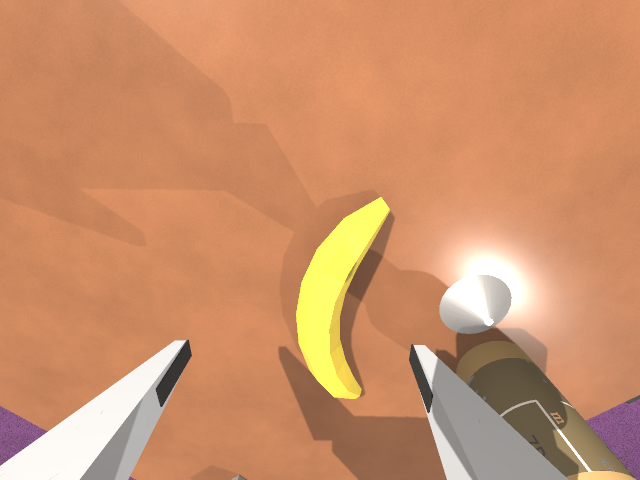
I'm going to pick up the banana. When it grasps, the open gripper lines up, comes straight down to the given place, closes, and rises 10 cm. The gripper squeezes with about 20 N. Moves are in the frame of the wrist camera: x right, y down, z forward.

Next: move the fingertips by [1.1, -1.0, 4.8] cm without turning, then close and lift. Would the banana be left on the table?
No.

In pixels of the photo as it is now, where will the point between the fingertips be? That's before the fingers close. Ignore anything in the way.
[323, 303]

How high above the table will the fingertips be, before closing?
0.4 cm

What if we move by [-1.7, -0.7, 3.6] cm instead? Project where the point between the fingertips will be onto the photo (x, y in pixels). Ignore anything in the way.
[274, 313]

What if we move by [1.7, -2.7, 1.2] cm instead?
[335, 284]

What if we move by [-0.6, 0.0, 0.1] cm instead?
[287, 349]

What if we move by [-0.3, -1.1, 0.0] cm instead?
[292, 325]

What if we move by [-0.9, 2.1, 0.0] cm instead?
[279, 397]

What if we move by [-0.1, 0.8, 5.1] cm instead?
[304, 331]

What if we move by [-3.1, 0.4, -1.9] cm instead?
[214, 378]

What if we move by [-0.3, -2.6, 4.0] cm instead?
[298, 279]
